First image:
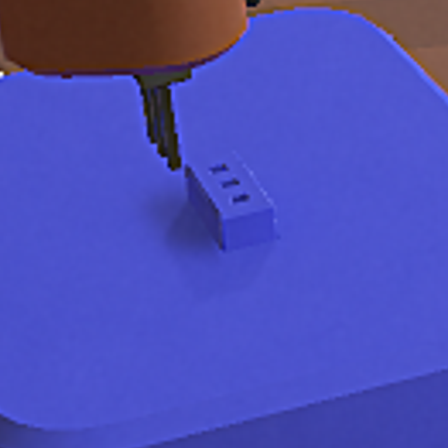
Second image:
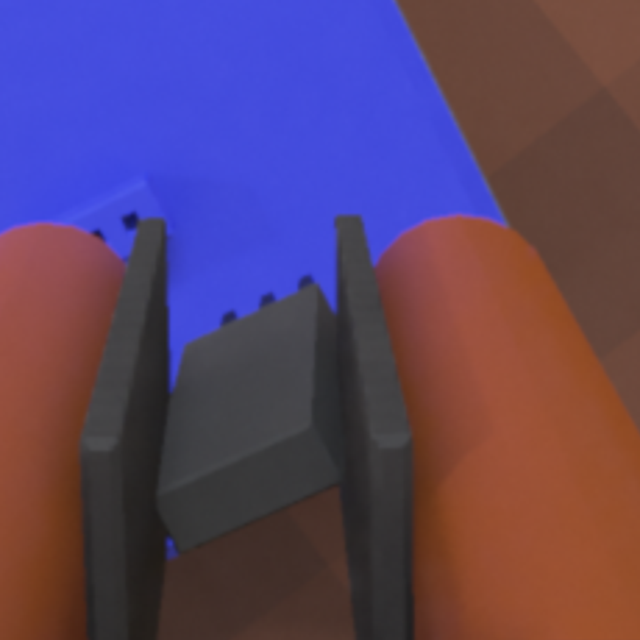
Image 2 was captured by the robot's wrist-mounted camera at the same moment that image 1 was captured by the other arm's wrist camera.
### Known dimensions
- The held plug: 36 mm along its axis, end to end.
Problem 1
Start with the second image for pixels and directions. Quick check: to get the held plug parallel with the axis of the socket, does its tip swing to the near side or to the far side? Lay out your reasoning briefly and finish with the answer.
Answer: Tip at (269, 299)
30 mm back along its center line: (249, 450)
If it were straight, that would be at (271, 436)
The difference has a component of 16.9 px to the far side
At about 14.66 px/mm, that's 16.9 / 14.66 = 1.2 mm
Its back end leans asin(1.2 / 30) = 2° that way, so its tip points to the near side
=> far side

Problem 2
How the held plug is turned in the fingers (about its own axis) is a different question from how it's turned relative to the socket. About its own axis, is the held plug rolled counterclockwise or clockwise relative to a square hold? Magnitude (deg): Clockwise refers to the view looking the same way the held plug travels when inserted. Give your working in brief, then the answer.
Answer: Across its tip, its midline runs from (225, 319) to (313, 278)
Square in the fingers, that would run from (219, 299) to (318, 299)
So it's rolled about 26° counterclockwise
=> 26° counterclockwise

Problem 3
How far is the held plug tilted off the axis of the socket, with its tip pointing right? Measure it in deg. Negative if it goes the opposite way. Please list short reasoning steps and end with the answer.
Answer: Tip at (269, 299)
30 mm back along its center line: (249, 450)
If it were straight, that would be at (271, 436)
The difference has a component of 19.3 px left
At about 15.42 px/mm, that's 19.3 / 15.42 = 1.3 mm
Its back end leans asin(1.3 / 30) = 2° that way, so its tip points right
=> 2
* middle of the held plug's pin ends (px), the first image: (165, 154)
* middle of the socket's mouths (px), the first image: (227, 182)
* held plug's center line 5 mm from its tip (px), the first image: (157, 103)
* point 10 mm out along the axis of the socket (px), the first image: (216, 90)
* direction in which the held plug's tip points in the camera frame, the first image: [0.17, 0.88, 0.44]
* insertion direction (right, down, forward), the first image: [0.15, 0.86, 0.49]
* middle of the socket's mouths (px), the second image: (96, 240)
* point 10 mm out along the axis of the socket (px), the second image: (85, 272)
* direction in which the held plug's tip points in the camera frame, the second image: [0.08, -0.19, 0.98]
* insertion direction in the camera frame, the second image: [0.04, -0.16, 0.99]
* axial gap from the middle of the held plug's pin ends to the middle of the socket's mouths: 11.2 mm
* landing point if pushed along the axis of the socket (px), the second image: (268, 261)
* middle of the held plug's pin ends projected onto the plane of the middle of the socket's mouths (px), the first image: (180, 260)

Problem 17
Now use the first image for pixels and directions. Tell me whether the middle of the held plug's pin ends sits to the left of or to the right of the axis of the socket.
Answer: left
